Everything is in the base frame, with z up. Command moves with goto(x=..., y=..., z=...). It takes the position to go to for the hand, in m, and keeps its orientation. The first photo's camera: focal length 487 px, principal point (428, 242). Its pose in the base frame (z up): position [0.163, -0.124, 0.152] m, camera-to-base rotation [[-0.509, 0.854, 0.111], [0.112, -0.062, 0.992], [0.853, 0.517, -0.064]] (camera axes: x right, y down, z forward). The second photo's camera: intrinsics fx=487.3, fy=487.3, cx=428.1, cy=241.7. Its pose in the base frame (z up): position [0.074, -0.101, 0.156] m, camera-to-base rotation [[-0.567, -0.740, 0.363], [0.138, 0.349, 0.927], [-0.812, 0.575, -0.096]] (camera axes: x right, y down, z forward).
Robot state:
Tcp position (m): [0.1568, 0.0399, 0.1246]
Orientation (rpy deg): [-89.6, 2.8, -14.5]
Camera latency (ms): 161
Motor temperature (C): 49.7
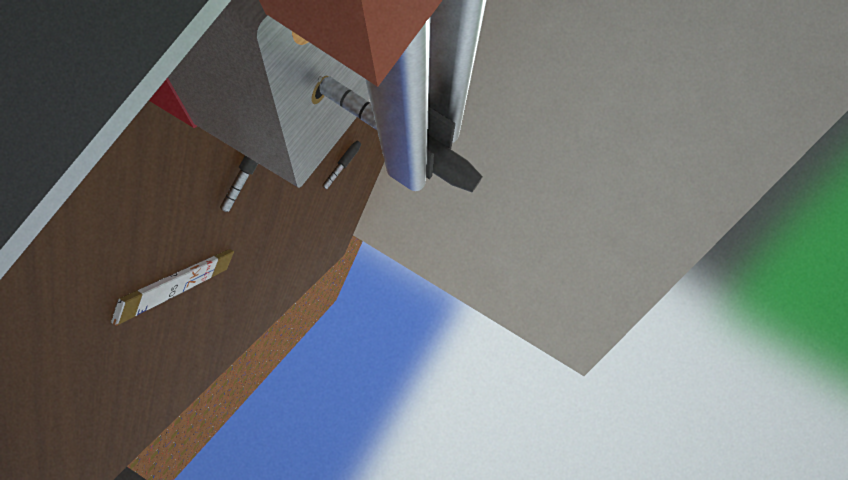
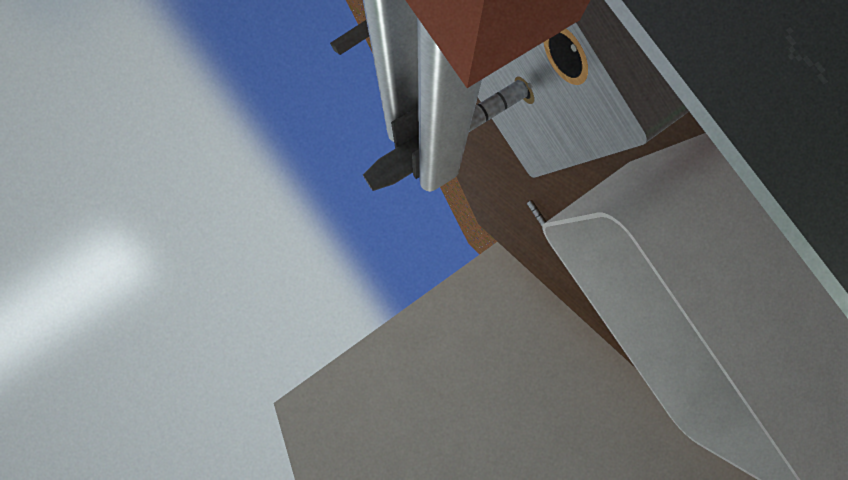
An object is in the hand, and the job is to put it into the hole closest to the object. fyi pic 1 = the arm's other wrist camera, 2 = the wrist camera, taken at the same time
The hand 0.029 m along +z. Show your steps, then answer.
Now at [0.1568, 0.0399, 0.1246]
Move by [0.0000, 0.0000, 0.0290]
x: 0.1568 + 0.0000 = 0.1568
y: 0.0399 + 0.0000 = 0.0399
z: 0.1246 + 0.0290 = 0.1536
Answer: goto(x=0.1568, y=0.0399, z=0.1536)
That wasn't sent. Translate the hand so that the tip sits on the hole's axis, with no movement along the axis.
goto(x=0.1589, y=0.0456, z=0.1246)
